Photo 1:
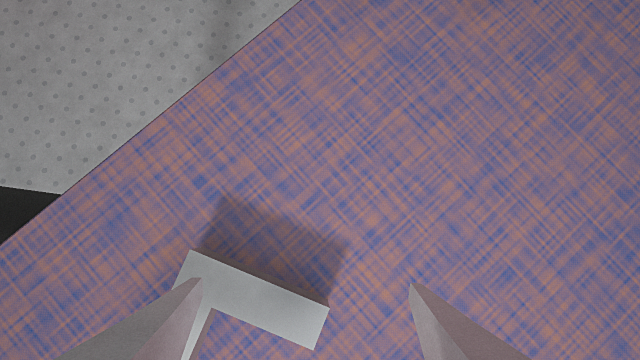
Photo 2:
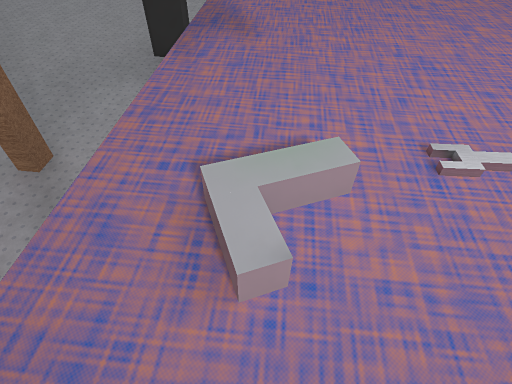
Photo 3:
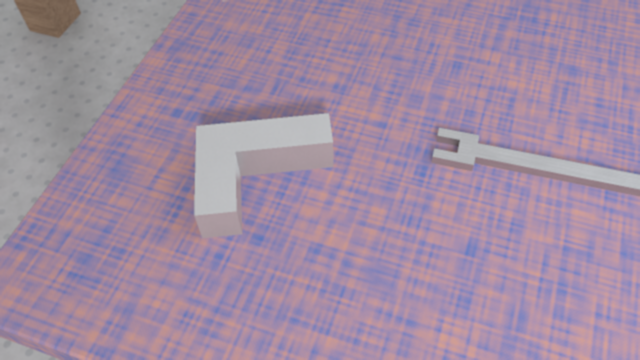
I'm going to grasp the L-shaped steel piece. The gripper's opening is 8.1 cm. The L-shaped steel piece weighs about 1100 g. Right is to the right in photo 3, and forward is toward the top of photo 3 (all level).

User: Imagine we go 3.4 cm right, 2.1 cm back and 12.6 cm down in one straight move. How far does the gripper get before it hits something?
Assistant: About 11.7 cm
